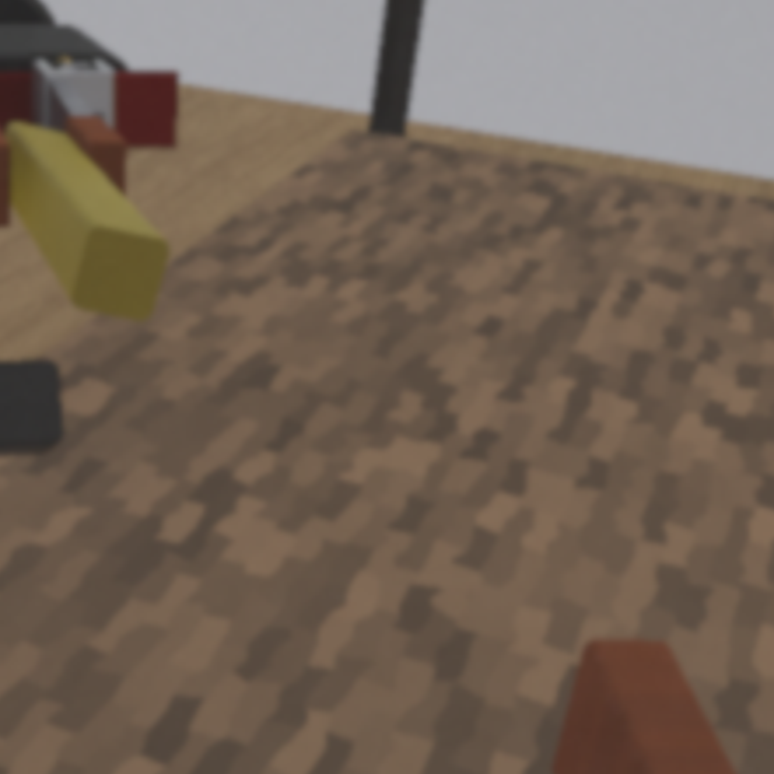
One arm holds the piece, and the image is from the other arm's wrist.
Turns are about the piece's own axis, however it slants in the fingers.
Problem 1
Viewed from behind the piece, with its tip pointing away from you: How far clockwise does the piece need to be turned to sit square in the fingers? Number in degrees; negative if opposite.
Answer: 14
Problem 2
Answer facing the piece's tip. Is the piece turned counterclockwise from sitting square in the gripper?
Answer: No
